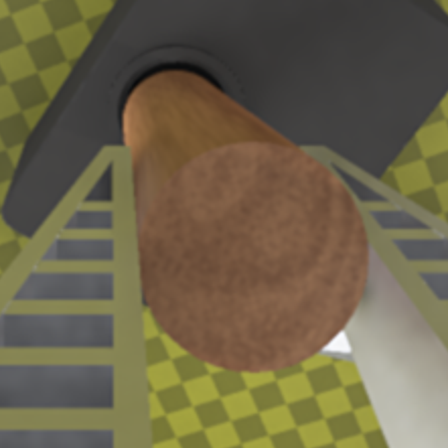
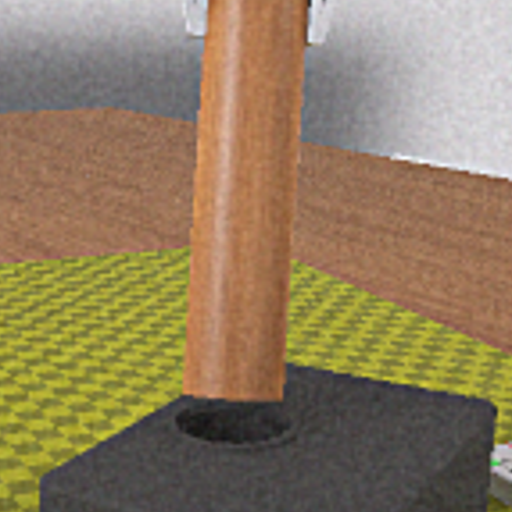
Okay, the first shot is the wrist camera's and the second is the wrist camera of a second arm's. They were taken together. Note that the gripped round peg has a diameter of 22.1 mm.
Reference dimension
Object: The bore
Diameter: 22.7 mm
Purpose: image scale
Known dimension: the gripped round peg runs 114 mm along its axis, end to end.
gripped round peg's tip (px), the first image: [175, 122]
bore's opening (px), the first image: [176, 112]
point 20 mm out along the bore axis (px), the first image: [176, 150]
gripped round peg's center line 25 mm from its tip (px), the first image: [183, 137]
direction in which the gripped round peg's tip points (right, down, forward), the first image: [0.00, -0.01, 1.00]
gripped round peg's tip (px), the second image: [232, 395]
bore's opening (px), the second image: [233, 421]
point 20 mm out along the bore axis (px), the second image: [235, 335]
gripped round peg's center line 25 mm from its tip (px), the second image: [239, 282]
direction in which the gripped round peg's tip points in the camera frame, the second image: [-0.06, 1.00, 0.03]
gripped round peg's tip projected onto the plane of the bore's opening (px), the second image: [231, 420]
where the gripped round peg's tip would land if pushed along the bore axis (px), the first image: [175, 112]
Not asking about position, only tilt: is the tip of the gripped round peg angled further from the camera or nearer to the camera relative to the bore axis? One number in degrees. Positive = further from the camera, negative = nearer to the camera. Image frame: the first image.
16.2
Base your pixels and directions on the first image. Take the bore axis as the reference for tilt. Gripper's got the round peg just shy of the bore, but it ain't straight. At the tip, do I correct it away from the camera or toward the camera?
Toward
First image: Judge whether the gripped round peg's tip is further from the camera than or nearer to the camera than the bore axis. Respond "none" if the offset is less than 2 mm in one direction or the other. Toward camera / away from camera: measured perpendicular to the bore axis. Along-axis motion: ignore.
none
